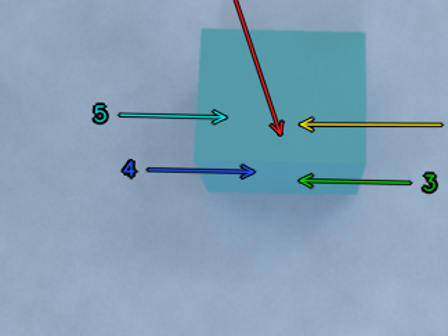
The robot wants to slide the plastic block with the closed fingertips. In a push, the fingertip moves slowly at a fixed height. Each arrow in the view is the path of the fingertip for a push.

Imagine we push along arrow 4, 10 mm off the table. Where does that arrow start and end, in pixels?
From (148, 169) to (253, 171)

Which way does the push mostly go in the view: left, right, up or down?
right

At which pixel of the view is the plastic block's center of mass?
(282, 115)

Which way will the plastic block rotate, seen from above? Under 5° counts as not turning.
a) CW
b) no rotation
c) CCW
c
